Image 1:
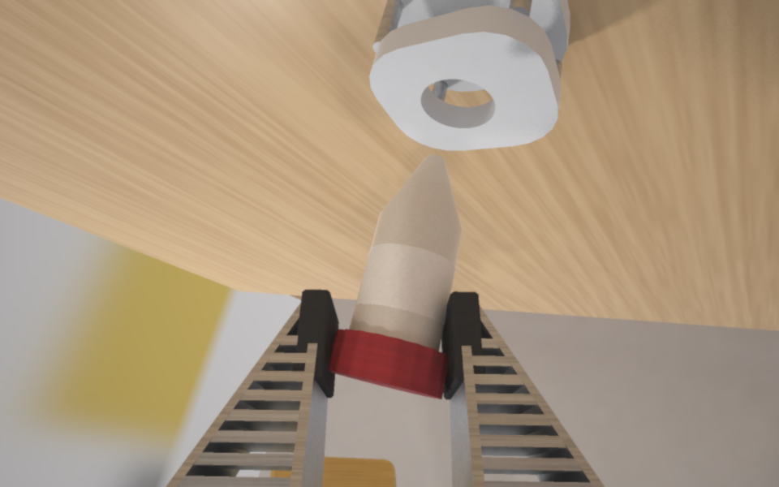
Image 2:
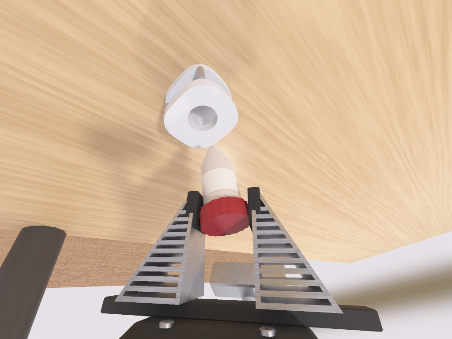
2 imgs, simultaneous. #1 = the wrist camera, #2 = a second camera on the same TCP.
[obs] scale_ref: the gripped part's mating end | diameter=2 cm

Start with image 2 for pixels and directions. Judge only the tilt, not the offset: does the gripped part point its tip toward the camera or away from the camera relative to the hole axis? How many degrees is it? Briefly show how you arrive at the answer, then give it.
Tip at [212, 147]
50 mm back along its center line: [225, 216]
If it were straight, that would be at [225, 216]
The difference has a component of 0.0 px away from the camera
At about 0.9 px/mm, that's 0.0 / 0.9 = 0.0 mm
Its tail end leans asin(0.0 / 50) = 0° that way
Answer: 0 degrees
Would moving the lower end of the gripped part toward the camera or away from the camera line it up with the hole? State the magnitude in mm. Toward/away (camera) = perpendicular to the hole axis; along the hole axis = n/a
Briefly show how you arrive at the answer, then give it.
Image 2: tip at [212, 147], hole at [202, 119]
Image 1: tip at [435, 160], hole at [457, 105]
Let g be the gap along the axis, d the offset away from image 2's camera, and s the offset to the right in image 2
s ≈ 3.5 mm
In image 2 it looks 19.0 mm out along the axis: 0.56 g + 0.83 d - 0.02 s = 19.0
In image 1 it looks 13.8 mm out along the axis: 0.79 g - 0.6 d - 0.09 s = 13.8
Solving: g = 23.4 mm, d = 7.2 mm
Answer: 7.2 mm toward
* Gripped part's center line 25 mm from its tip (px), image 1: [414, 252]
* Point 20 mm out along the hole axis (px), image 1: [443, 166]
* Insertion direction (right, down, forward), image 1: [0.23, -0.92, 0.32]
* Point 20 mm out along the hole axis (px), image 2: [205, 137]
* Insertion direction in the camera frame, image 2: [-0.17, -0.75, 0.64]
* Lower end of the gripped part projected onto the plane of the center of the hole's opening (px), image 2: [209, 126]
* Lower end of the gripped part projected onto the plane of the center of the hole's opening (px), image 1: [452, 85]
